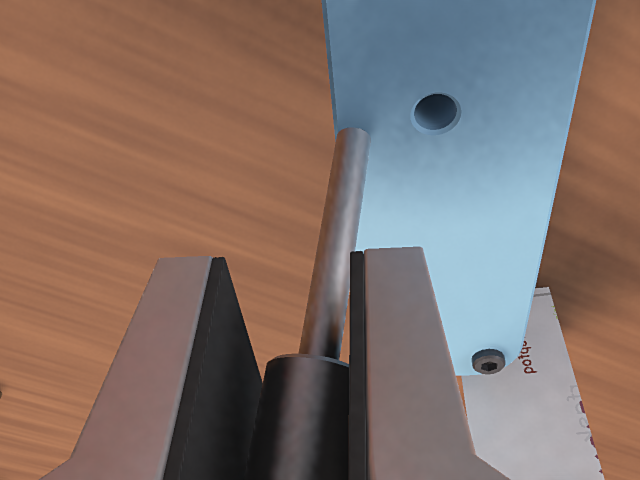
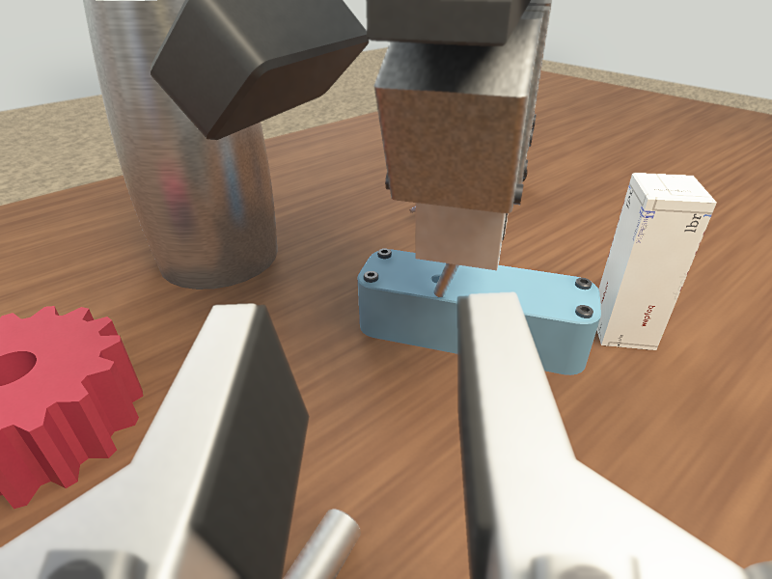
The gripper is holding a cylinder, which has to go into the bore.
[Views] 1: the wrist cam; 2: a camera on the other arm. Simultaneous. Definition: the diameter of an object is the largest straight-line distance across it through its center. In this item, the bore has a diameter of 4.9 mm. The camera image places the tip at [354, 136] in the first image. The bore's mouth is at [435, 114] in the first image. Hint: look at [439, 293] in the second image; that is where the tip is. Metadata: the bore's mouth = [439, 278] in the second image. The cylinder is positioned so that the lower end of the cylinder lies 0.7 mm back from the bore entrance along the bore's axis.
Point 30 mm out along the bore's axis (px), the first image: [469, 320]
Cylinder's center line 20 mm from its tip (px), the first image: [329, 291]
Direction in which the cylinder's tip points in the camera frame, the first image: [0.15, -0.88, 0.46]
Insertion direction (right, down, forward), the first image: [0.04, -0.70, 0.71]
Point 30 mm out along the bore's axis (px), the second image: [444, 201]
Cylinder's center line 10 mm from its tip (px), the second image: [448, 273]
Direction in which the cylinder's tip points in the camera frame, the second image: [-0.23, 0.65, 0.73]
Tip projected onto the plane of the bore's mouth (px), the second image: [438, 294]
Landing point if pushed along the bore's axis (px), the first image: [354, 133]
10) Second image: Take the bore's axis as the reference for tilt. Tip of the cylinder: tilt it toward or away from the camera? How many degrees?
Toward, 11°
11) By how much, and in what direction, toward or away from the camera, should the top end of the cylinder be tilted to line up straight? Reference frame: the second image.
11° away from the camera
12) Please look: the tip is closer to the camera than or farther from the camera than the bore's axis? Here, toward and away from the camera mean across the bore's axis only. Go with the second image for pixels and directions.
Closer
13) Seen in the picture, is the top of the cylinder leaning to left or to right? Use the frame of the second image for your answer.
right
